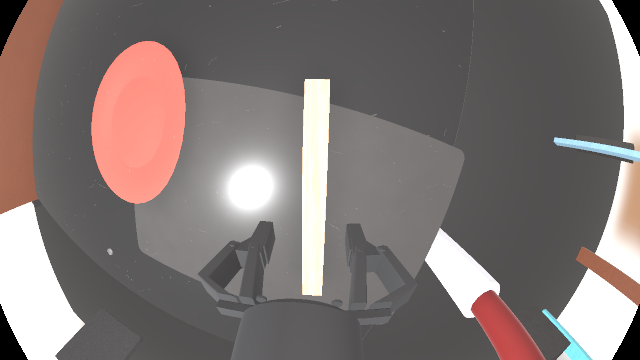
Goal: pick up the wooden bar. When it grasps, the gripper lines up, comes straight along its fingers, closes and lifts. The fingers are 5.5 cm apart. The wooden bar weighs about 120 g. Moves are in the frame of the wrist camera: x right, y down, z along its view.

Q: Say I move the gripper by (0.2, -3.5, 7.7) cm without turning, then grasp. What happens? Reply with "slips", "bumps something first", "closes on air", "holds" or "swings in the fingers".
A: holds

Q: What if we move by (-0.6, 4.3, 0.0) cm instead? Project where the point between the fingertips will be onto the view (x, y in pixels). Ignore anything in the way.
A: (302, 281)

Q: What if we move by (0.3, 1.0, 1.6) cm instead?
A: (313, 238)
